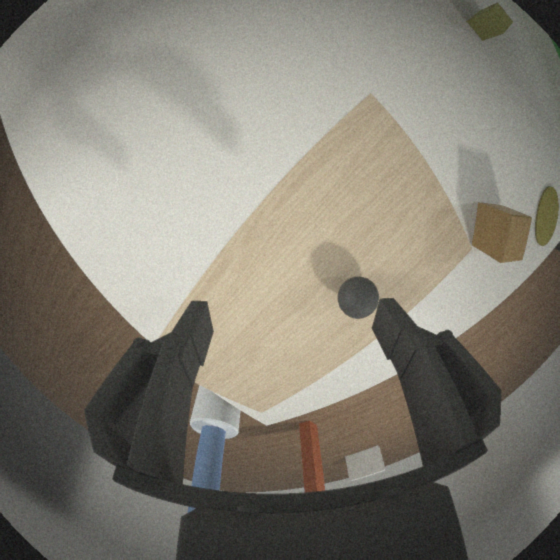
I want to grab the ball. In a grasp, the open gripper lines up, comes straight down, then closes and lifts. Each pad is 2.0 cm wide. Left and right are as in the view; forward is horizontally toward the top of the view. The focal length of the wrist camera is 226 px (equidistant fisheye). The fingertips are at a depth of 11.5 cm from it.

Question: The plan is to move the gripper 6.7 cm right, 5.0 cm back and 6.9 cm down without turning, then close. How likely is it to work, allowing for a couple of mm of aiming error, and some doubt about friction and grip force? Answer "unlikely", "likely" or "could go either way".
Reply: could go either way

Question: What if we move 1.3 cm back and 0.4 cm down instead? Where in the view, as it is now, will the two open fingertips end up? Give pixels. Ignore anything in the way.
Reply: (216, 330) and (368, 327)

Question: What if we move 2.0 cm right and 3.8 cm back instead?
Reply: (252, 364) and (387, 356)

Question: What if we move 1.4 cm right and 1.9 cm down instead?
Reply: (241, 297) and (384, 294)

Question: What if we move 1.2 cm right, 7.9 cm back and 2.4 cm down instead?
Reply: (249, 374) and (354, 369)

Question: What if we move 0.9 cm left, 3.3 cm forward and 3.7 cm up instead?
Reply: (147, 302) and (410, 299)

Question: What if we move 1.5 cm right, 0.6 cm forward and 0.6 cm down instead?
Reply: (238, 301) and (396, 297)

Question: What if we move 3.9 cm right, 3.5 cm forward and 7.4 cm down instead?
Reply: (281, 217) and (390, 221)

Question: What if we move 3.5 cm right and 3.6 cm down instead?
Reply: (276, 283) and (399, 281)
